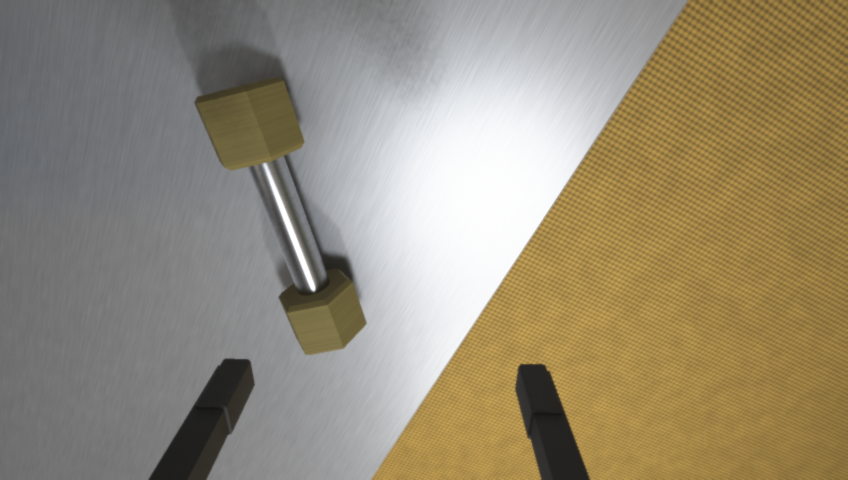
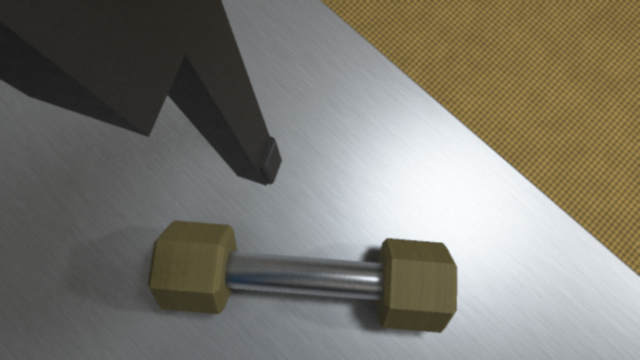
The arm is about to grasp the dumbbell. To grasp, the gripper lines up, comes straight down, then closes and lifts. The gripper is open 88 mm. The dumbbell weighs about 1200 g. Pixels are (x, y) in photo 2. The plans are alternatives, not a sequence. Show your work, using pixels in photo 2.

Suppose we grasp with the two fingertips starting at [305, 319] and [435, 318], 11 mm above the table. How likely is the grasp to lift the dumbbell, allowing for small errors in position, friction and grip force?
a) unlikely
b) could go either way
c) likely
Way in: a finger hits the dumbbell at [452, 314].
Answer: a

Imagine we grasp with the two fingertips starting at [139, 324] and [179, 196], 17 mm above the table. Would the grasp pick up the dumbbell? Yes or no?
Way in: clear.
The fingers overlap it by 30 mm from their tips.
They meet a corner or a slope.
That's too steep for friction to hold.
Answer: No

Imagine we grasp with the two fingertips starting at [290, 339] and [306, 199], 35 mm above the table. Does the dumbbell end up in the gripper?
Way in: clear.
The fingers overlap it by 2 mm from their tips.
They meet a corner or a slope.
That's too steep for friction to hold.
Answer: No

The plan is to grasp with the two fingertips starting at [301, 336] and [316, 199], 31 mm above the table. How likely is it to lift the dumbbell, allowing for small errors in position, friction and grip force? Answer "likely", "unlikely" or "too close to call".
Way in: clear.
The fingers overlap it by 6 mm from their tips.
They meet a corner or a slope.
That's too steep for friction to hold.
Answer: unlikely

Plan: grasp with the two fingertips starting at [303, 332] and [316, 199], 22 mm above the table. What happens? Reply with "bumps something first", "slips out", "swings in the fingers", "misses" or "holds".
Way in: clear.
The fingers overlap it by 15 mm from their tips.
Width at the pads: 23 mm
Once gripped, the pads press on it head-on.
Weight: about 1200 g
Center of mass: [304, 275], 3 mm horizontally from the middle of where it's gripped
The pads can hold that.
Answer: holds
